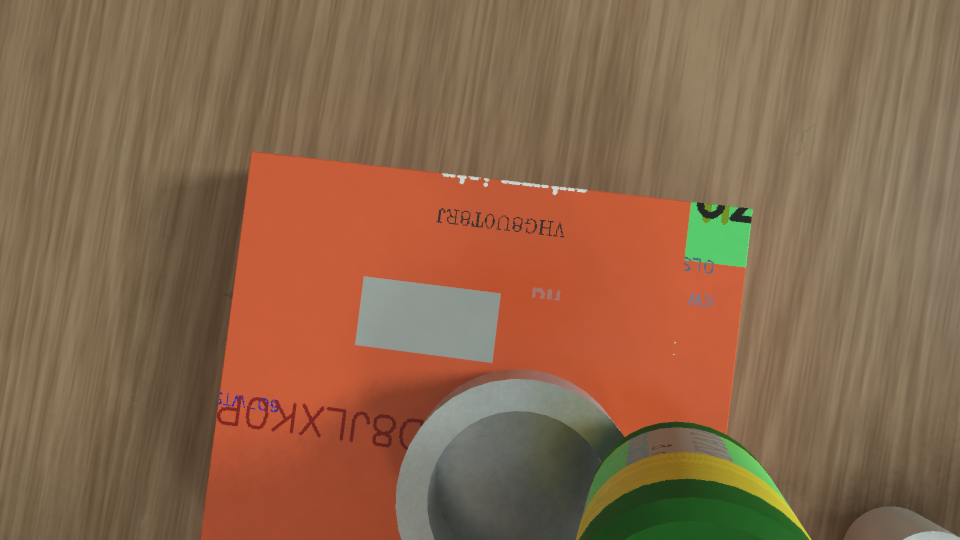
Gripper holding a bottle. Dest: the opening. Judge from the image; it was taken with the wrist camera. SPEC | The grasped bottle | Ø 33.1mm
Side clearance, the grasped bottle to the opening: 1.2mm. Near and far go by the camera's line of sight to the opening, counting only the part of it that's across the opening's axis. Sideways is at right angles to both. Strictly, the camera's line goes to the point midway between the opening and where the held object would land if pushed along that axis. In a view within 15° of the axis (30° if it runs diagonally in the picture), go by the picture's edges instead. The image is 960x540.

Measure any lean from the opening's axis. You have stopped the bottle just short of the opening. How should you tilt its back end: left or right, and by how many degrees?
Right, 10°
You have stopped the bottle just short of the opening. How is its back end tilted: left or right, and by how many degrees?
Left, 10°
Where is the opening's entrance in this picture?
[519, 504]
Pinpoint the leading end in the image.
[681, 511]
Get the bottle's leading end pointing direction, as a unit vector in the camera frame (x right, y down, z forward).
[0.24, 0.03, 0.97]
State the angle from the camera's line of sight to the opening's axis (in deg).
18°
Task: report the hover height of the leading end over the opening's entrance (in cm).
0.48 cm
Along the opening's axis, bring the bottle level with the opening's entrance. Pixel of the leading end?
[674, 502]
